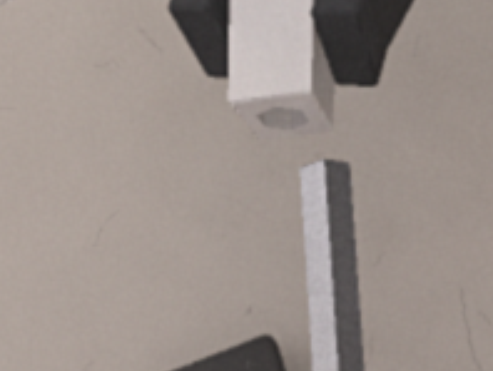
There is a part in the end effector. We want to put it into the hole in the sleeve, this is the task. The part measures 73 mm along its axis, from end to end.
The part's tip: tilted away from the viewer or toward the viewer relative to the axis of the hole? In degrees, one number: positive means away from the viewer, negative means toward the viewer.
2
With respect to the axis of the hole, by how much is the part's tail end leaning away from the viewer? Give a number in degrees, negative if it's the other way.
-2
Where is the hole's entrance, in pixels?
[283, 118]
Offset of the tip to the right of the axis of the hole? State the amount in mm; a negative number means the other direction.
6.6
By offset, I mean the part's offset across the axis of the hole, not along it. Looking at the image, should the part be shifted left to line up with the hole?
Yes
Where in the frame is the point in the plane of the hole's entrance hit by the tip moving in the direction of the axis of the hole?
[327, 88]
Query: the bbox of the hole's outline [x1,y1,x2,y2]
[257, 106, 308, 129]
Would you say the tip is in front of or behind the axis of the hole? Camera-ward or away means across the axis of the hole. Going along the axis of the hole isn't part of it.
in front
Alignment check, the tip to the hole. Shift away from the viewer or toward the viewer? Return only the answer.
away
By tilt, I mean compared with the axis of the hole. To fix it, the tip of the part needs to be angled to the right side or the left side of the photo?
It needs to be angled to the right side.
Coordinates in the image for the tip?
[325, 169]
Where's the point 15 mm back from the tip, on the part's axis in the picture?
[332, 270]
